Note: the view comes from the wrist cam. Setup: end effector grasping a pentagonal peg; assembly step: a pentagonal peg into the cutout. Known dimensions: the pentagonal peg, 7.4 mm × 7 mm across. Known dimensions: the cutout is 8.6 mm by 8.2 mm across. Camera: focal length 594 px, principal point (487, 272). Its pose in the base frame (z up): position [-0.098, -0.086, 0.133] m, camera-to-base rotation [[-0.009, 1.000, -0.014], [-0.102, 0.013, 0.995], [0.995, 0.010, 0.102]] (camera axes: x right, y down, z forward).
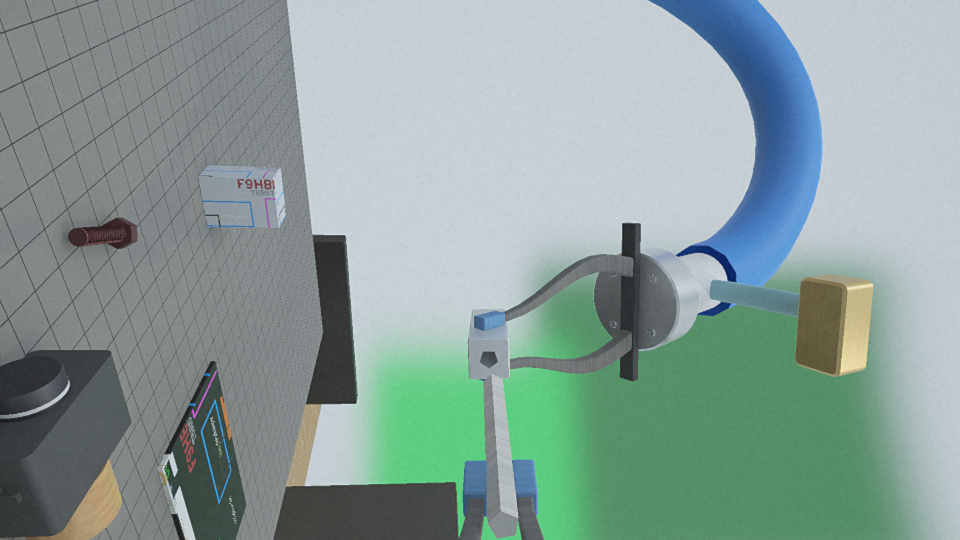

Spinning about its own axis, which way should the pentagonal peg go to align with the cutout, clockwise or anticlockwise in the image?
It should go anticlockwise.
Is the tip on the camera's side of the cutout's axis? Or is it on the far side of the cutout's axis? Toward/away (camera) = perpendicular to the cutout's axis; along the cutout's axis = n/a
Camera's side
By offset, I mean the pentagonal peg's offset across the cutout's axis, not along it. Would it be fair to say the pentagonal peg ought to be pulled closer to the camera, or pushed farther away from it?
pushed
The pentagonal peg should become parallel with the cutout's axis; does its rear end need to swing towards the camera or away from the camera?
Towards
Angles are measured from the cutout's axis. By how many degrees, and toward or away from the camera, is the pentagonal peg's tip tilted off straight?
2 degrees, toward the camera.
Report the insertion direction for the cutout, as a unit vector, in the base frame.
[-0.20, 0.97, 0.11]
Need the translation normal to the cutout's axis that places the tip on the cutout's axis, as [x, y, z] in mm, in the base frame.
[7.7, 1.7, -1.8]
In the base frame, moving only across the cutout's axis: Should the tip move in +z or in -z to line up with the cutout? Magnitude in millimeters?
-z, 1.8 mm
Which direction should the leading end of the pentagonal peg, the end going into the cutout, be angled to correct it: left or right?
right
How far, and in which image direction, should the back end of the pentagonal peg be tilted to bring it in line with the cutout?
2° to the left
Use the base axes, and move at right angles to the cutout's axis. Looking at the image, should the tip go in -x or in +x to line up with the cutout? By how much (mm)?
+x, 7.7 mm
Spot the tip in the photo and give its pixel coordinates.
(493, 383)
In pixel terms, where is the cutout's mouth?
(488, 359)
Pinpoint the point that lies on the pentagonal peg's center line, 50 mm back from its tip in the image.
(498, 451)
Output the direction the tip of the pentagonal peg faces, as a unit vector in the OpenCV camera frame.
[-0.02, -0.21, 0.98]
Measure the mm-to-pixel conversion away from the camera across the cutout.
2.1
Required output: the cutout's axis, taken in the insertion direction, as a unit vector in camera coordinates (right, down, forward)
[0.01, -0.18, 0.98]
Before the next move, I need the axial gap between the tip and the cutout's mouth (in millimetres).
50.4 mm
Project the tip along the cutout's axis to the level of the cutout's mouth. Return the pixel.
(493, 342)
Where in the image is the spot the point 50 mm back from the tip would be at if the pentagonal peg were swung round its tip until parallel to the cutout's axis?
(493, 446)
